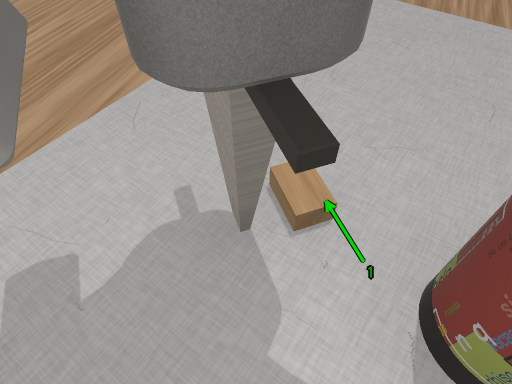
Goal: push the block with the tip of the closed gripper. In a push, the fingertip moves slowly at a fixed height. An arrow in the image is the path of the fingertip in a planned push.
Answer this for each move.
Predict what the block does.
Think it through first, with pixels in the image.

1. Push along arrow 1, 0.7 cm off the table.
Center of mass: (300, 192)
Path: (363, 260) to (326, 202)
Looking along the push, its line passes 1.0 cm right of the center of mass.
Pushing on the right turns it counterclockwise.
Answer: It slides, and turns counterclockwise by about 20° (seen from above).
